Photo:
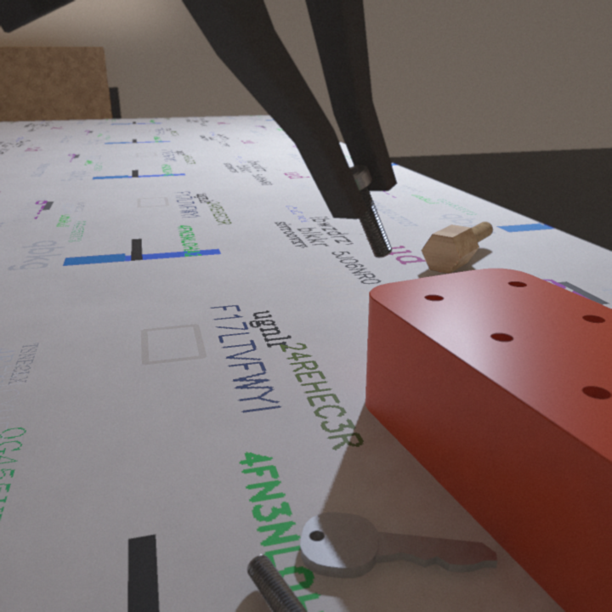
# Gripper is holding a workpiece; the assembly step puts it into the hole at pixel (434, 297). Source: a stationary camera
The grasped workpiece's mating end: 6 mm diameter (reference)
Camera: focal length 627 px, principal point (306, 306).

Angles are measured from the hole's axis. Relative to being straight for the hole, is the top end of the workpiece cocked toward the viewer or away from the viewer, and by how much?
Toward the viewer, 15°

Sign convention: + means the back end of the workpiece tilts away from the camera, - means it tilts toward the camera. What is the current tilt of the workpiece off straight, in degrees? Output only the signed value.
-15

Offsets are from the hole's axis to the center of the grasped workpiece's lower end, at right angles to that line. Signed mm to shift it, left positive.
-16.4 mm

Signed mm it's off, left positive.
16.4 mm

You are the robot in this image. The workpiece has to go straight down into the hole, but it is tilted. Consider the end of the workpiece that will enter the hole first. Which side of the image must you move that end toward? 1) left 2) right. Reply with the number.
1

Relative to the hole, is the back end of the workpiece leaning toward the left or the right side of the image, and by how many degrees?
Toward the left side, 21 degrees

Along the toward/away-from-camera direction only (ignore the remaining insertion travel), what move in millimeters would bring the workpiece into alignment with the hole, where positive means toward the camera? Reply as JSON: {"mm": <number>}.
{"mm": -16.1}

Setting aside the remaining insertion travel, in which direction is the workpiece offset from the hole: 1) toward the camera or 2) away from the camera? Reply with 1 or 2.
1
